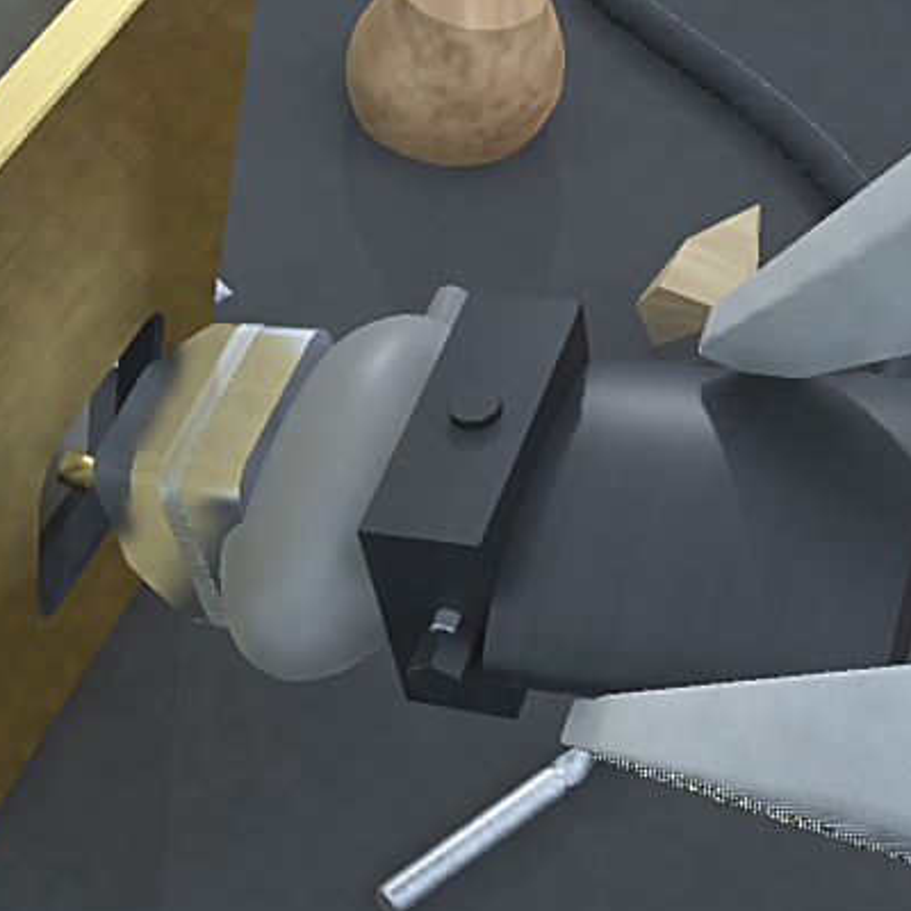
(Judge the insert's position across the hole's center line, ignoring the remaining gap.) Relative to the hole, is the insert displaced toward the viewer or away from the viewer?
Away from the viewer
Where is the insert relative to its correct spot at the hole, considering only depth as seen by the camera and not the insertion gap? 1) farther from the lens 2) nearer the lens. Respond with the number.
1
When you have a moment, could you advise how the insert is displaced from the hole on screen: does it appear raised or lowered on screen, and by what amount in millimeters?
Raised, 2 mm
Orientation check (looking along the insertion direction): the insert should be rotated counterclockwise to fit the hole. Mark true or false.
False
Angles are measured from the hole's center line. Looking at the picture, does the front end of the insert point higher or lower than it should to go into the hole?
lower
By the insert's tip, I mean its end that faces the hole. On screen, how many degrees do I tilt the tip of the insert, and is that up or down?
14°, up
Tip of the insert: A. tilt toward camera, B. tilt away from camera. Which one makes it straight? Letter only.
A
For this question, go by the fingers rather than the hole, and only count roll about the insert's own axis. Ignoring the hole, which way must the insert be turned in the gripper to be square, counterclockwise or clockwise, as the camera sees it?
It must be turned counterclockwise in the gripper.
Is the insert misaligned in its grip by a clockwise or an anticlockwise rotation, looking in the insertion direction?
Clockwise
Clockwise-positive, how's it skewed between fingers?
+24°
